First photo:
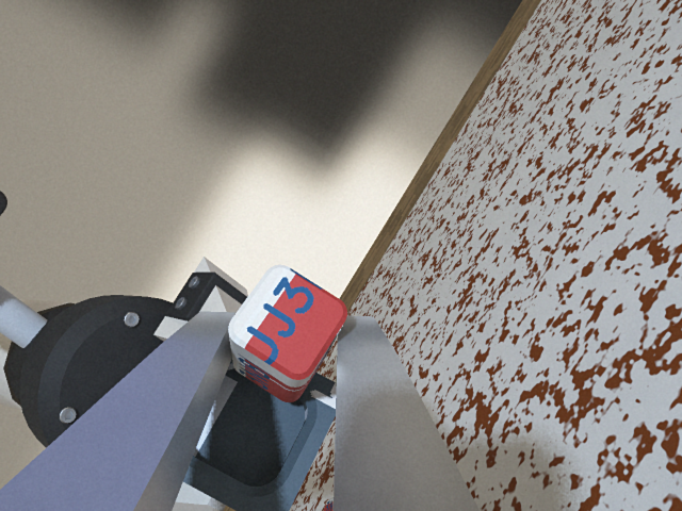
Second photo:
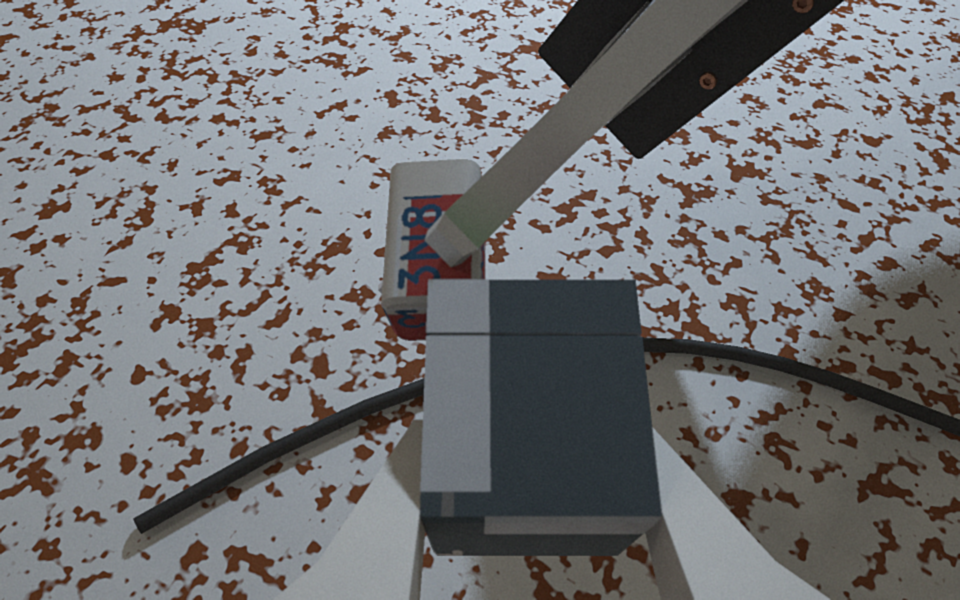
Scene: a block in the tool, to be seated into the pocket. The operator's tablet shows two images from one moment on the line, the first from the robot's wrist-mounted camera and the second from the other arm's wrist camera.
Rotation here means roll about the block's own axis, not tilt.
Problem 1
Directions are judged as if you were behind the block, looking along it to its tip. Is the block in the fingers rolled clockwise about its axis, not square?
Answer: yes
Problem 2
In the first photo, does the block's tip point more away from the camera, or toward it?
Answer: away
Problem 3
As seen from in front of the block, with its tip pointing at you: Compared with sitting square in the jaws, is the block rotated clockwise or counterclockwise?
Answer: counterclockwise
